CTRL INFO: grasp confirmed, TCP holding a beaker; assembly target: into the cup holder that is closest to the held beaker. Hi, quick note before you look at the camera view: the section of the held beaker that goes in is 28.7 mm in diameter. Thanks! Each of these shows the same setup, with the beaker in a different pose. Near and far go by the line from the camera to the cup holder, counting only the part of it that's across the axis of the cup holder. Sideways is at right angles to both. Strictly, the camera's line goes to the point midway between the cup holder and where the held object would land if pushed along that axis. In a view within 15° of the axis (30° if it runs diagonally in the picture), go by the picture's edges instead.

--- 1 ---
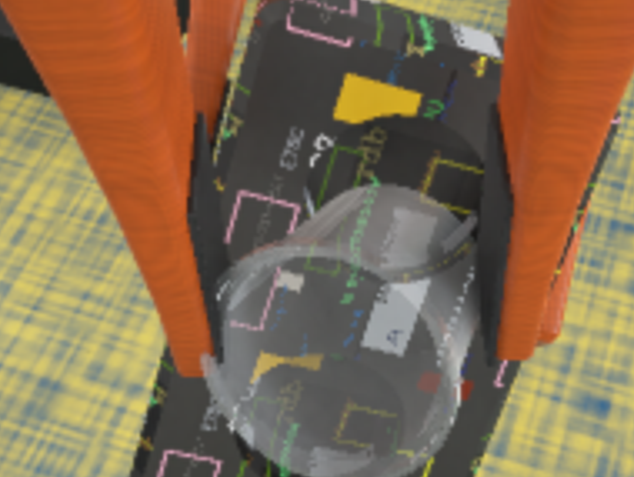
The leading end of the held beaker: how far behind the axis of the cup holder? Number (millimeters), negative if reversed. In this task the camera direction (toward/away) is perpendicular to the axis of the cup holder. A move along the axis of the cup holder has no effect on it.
-1.1

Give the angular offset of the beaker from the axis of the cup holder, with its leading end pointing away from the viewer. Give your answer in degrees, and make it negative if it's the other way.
3
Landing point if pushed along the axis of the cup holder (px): [385, 197]

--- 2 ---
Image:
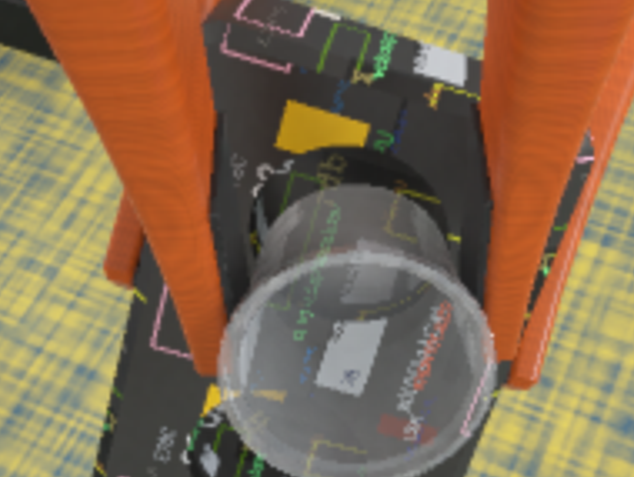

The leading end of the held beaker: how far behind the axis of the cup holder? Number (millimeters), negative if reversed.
-1.3

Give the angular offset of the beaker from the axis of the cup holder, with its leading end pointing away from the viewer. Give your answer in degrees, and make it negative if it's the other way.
3
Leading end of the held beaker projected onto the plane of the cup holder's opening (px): [363, 233]

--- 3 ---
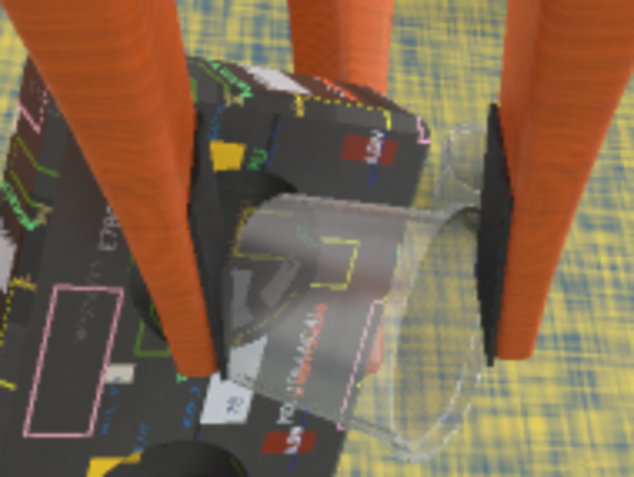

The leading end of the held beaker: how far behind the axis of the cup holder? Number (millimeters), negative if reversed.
-3.7

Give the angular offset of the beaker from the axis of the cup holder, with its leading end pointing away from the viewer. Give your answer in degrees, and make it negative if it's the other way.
-20
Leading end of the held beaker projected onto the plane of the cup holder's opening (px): [226, 238]

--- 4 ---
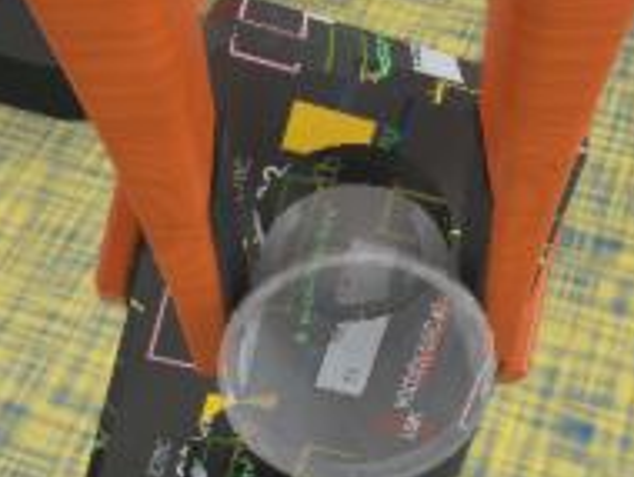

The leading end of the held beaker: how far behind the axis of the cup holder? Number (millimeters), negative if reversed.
-1.2

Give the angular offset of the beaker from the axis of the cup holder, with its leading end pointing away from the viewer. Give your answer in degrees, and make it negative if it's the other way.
0
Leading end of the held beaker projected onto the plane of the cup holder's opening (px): [352, 228]

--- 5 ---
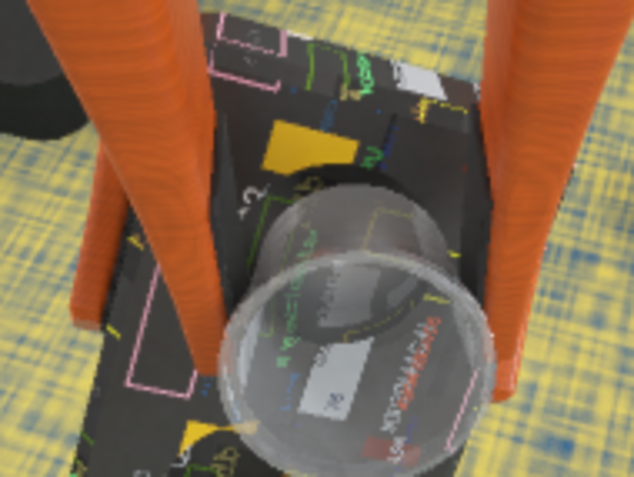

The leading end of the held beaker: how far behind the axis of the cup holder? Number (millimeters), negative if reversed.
-2.4

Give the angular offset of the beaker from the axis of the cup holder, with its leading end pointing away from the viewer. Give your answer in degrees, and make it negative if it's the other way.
0
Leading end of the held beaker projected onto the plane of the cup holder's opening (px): [351, 241]

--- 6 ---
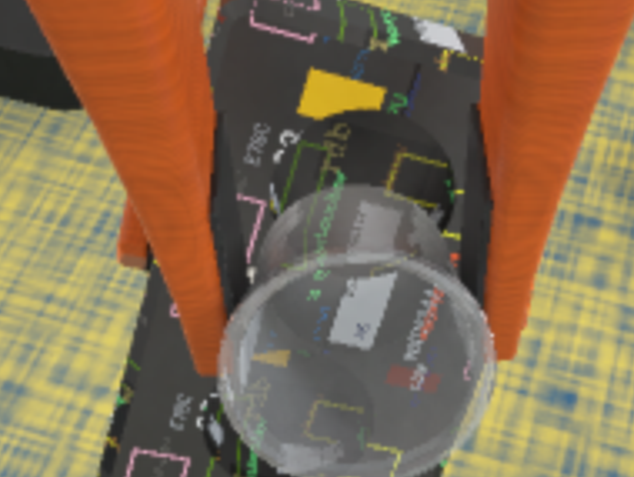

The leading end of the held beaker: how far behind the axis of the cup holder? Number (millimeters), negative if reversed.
-0.8

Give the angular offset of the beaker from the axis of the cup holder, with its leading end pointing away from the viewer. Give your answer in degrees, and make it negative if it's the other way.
0
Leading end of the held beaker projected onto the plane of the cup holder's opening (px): [345, 194]

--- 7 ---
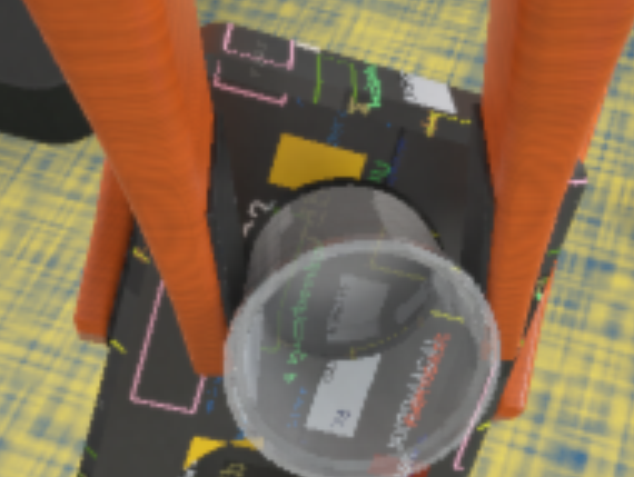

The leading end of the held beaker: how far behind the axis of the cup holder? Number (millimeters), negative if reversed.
-2.9

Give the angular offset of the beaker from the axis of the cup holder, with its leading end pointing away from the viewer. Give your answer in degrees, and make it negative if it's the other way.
3
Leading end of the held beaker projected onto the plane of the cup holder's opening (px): [343, 255]

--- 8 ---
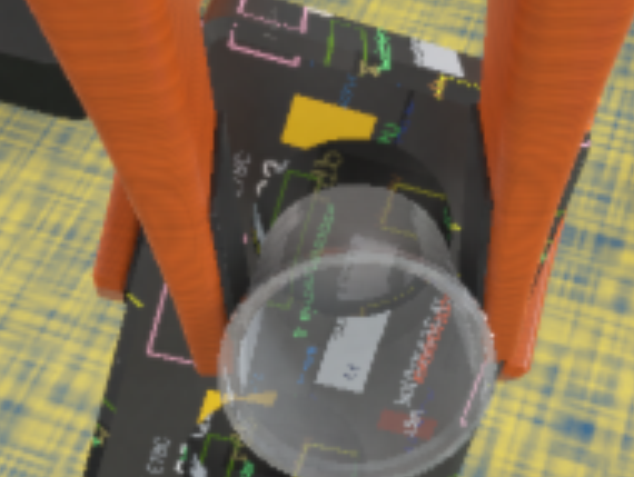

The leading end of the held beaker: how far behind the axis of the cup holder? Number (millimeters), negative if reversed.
0.0

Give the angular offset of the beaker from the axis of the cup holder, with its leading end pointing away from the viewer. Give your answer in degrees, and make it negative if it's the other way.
0
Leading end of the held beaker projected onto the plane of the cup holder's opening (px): [353, 230]
